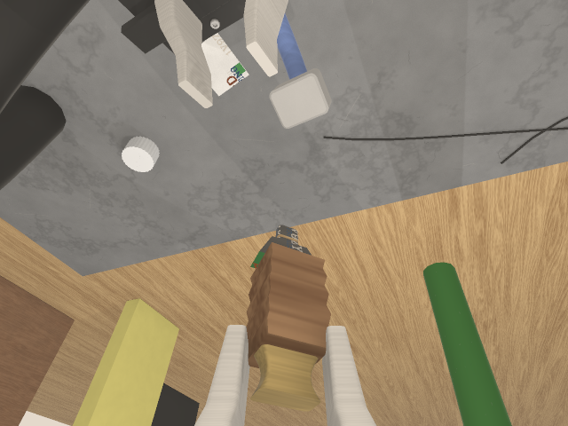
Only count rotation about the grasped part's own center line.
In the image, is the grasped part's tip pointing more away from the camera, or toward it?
Away

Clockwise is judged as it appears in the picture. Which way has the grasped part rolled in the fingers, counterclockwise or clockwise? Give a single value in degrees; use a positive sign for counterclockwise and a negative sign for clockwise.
-24.4
